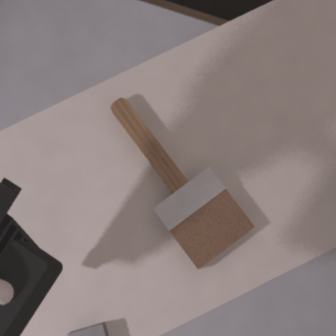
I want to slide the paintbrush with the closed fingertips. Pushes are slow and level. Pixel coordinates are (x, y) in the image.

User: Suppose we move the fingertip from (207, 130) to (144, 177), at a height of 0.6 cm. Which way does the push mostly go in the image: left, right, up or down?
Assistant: left

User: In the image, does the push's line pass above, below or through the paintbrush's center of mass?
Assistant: Above it

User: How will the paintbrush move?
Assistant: It slides, and turns counterclockwise by about 30° (seen from above).
